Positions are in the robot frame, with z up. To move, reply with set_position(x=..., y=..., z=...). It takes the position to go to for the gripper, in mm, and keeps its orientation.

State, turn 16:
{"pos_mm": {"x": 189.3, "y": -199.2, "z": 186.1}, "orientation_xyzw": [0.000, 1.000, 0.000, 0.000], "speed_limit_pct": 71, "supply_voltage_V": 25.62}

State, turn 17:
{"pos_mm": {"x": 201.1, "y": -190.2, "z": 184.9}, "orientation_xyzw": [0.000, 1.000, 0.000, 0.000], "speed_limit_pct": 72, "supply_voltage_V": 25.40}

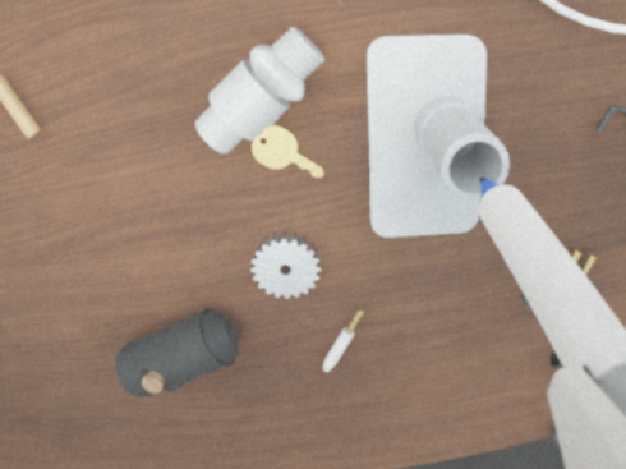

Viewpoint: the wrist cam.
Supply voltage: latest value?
25.40 V
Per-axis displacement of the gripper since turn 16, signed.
{"x": 11.8, "y": 9.0, "z": -1.2}
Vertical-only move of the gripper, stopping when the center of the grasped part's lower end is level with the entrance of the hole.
set_position(x=201.1, y=-190.2, z=178.9)
